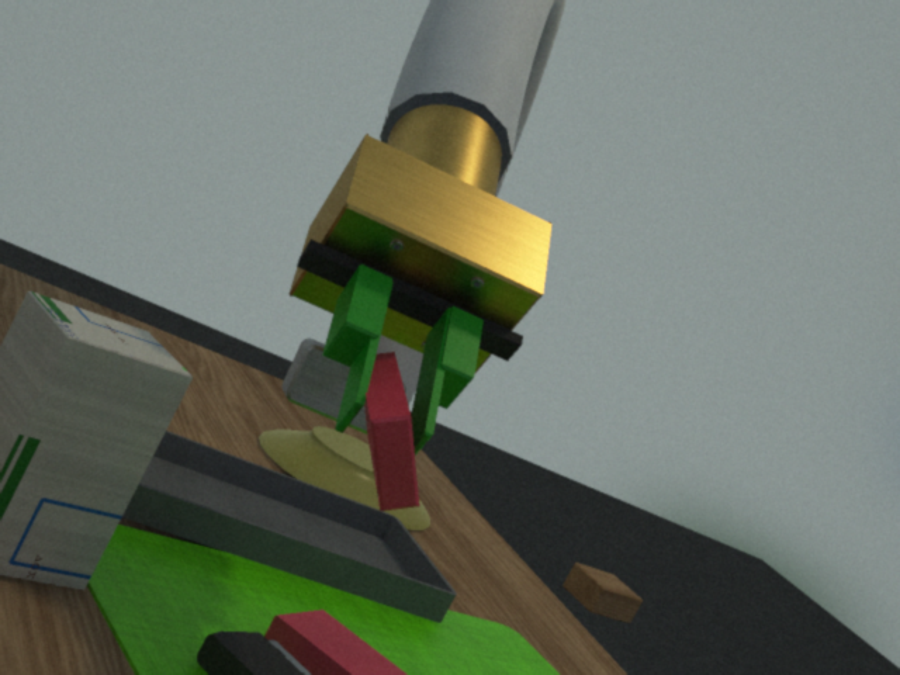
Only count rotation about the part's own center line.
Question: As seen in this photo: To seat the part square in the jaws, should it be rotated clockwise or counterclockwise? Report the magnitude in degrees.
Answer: clockwise, 32°
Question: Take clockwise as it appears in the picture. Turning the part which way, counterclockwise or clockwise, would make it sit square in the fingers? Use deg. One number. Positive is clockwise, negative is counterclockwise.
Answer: +32
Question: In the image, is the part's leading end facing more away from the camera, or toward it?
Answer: toward
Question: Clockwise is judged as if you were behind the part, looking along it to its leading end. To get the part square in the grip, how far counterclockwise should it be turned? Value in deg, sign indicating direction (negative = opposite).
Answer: +32
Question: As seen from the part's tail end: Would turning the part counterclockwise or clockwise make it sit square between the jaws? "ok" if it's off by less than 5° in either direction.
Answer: counterclockwise
